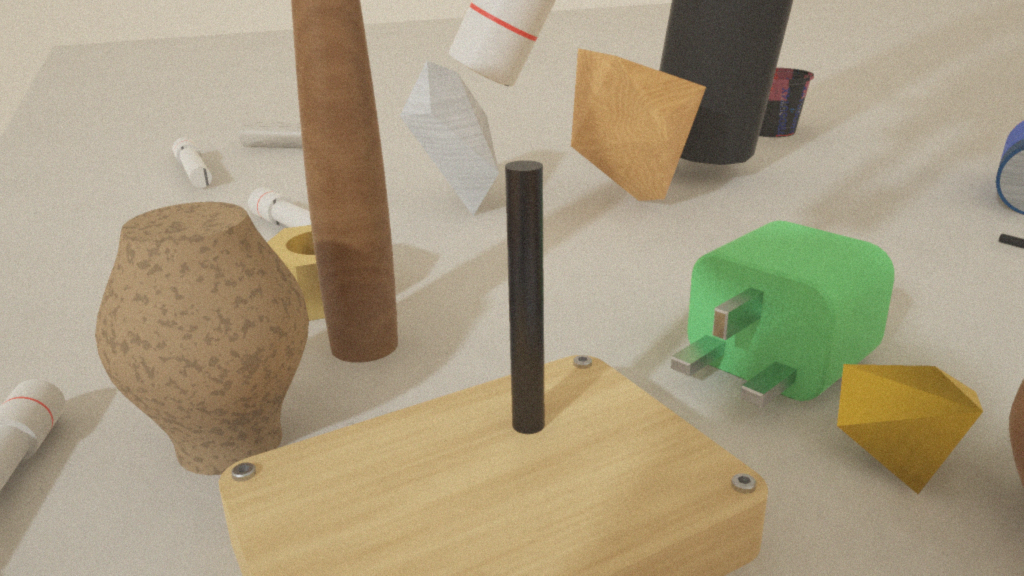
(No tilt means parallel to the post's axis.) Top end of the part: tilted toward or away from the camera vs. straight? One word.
away
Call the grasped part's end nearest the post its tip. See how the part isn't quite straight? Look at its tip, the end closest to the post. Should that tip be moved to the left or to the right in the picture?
Right
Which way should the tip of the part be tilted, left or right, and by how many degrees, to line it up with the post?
Right, 28 degrees
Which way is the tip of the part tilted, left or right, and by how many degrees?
Left, 28 degrees
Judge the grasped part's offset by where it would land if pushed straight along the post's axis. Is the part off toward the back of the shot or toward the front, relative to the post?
Toward the front
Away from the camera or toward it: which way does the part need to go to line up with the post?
away
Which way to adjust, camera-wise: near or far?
Far.
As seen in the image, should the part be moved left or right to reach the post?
Right
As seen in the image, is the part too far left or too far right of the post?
Too far left
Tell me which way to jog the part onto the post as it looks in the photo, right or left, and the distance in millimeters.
Right, 8 millimeters
